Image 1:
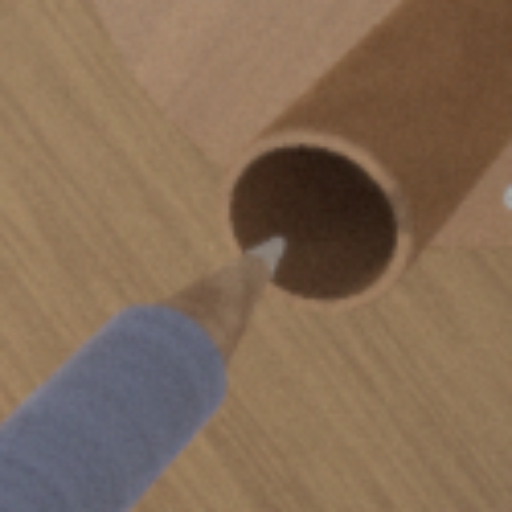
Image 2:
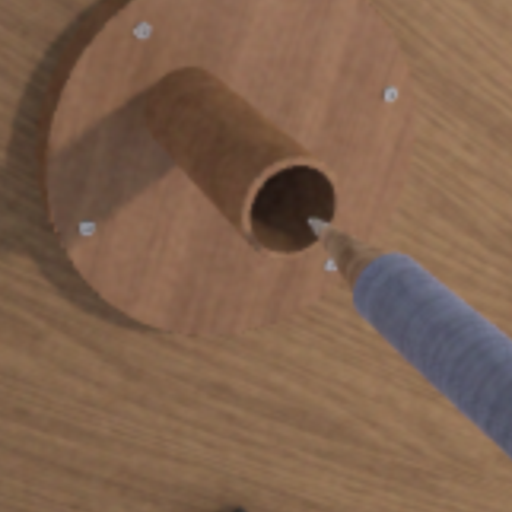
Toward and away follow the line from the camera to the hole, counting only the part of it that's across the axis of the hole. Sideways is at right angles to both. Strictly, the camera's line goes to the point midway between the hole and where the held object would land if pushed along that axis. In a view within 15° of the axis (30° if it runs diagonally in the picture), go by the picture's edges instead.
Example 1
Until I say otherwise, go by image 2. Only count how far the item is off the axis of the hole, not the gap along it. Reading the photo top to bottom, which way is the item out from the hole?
Toward the top
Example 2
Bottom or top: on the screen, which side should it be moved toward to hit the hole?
bottom
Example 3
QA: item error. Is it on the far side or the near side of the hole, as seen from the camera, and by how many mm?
Far side, 0.7 mm
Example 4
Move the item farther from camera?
No
